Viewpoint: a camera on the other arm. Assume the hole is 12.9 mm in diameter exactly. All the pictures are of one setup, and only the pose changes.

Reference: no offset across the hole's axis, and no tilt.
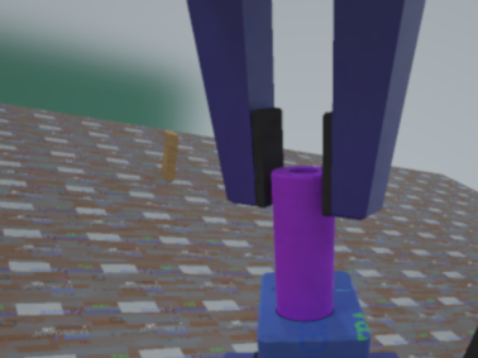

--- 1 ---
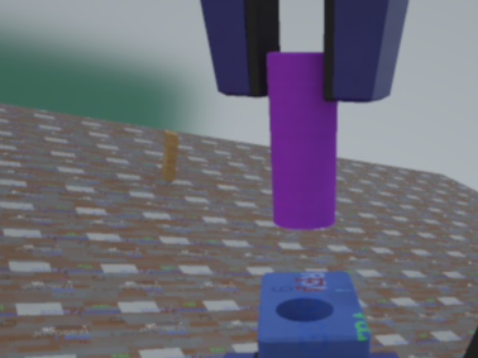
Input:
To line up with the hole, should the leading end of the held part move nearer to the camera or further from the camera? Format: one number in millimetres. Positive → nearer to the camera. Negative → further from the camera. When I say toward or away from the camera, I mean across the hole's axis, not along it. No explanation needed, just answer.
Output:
-0.1
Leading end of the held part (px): (304, 221)
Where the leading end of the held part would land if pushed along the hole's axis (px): (304, 309)
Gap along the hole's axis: 19.1 mm

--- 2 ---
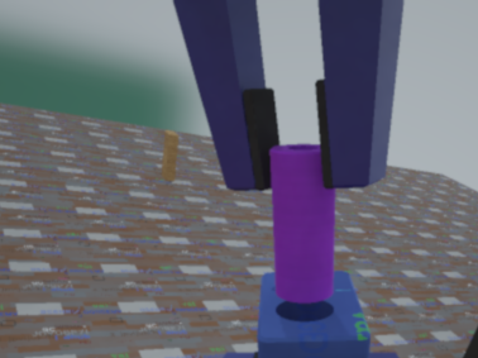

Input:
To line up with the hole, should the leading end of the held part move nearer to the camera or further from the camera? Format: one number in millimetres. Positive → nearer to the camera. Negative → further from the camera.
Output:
-0.1
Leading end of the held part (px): (304, 291)
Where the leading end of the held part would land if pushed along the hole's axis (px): (304, 309)
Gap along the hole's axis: 4.2 mm

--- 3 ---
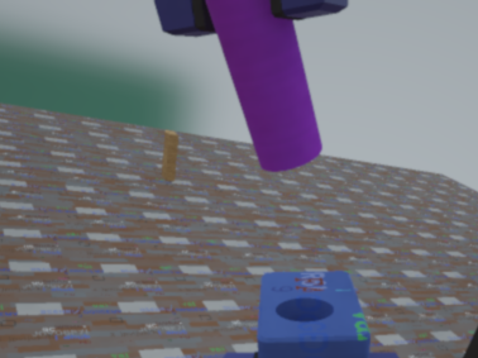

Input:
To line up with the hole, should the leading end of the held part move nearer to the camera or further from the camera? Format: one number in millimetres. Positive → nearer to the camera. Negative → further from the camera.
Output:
1.3
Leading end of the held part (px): (291, 155)
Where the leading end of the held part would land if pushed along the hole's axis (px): (294, 307)
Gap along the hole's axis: 31.1 mm

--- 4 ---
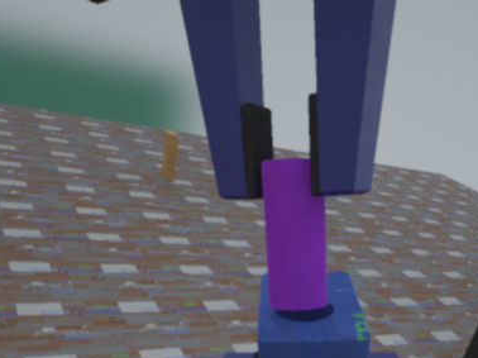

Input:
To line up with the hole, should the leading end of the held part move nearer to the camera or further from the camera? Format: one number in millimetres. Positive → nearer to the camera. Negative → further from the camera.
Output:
-2.1
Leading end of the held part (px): (298, 304)
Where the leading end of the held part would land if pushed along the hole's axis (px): (298, 313)
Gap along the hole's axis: 2.0 mm

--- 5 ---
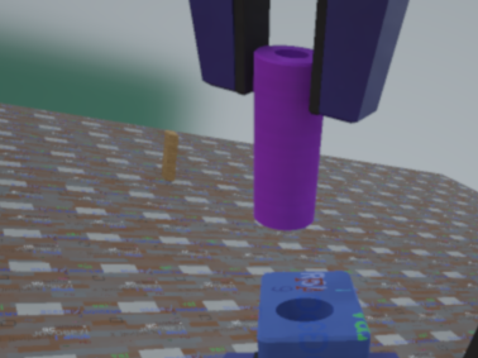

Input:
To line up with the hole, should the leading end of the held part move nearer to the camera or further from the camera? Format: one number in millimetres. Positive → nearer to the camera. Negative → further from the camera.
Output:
2.4
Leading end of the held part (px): (283, 215)
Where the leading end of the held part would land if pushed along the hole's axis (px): (286, 305)
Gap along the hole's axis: 19.6 mm

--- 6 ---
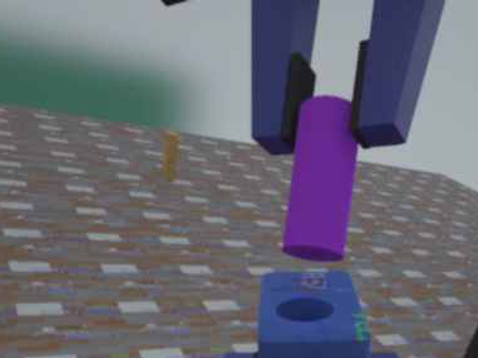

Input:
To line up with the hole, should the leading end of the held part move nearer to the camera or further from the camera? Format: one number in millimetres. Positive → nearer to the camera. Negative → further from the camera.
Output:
-4.2
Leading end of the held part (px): (312, 254)
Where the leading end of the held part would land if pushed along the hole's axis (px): (312, 317)
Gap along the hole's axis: 13.7 mm

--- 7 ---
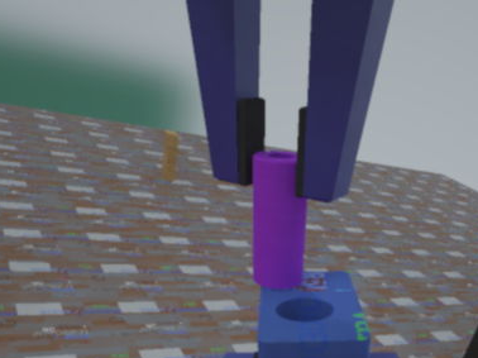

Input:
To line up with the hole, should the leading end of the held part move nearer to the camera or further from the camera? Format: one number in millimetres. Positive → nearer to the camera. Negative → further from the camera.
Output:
17.5
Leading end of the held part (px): (277, 278)
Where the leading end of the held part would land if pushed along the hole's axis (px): (277, 281)
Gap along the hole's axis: 0.6 mm
